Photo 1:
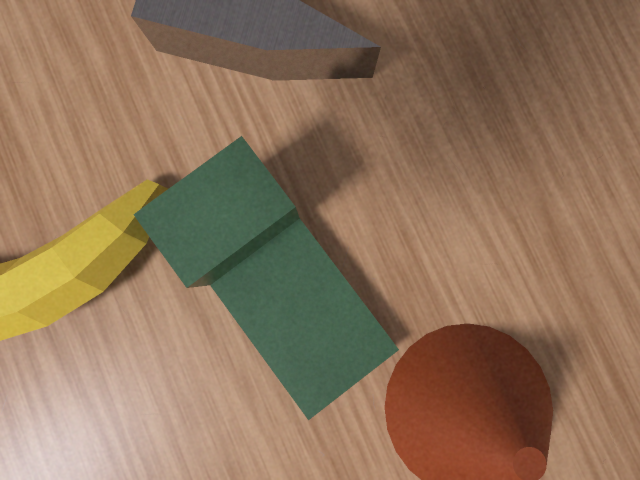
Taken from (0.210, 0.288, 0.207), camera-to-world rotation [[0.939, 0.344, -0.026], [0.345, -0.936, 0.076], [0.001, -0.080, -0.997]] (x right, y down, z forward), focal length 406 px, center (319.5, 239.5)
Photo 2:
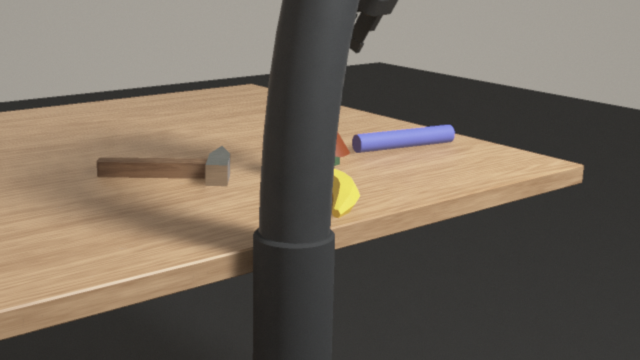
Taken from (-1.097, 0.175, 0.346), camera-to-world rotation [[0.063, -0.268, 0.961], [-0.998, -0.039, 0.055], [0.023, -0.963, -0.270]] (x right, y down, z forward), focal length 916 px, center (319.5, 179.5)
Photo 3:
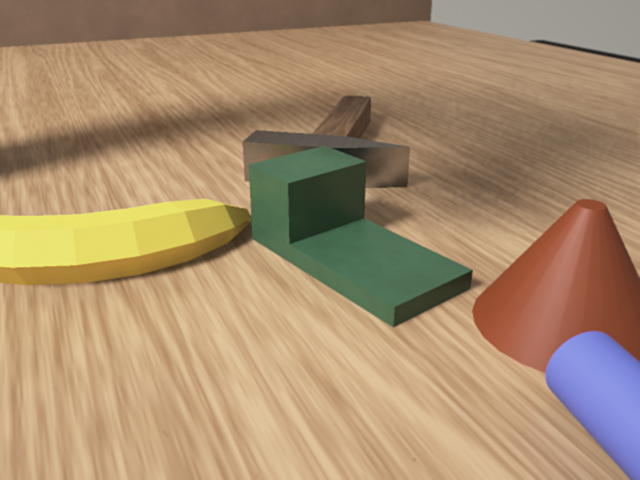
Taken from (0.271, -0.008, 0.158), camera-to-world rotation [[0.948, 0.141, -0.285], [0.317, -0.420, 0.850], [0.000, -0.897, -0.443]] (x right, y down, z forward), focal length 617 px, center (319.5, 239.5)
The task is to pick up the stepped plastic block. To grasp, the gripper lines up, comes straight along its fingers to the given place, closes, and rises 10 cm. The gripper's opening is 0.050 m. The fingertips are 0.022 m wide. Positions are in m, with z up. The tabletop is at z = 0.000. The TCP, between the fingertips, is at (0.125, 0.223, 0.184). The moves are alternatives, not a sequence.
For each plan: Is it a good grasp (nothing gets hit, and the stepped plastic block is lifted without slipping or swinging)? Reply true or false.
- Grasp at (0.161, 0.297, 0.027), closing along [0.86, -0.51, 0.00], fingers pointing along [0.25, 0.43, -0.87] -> true
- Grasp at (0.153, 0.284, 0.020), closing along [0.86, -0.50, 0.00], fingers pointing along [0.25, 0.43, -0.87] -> false
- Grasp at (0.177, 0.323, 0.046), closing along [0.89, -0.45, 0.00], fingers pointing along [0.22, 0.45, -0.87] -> true
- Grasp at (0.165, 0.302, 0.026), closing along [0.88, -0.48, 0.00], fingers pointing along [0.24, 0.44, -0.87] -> true
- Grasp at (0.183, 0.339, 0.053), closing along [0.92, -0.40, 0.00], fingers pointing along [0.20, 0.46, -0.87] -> false
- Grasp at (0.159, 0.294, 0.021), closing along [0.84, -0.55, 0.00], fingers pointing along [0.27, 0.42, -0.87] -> true
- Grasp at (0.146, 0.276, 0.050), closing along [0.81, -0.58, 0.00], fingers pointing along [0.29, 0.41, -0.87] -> false
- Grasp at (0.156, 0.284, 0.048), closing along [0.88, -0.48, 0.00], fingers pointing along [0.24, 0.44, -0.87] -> true
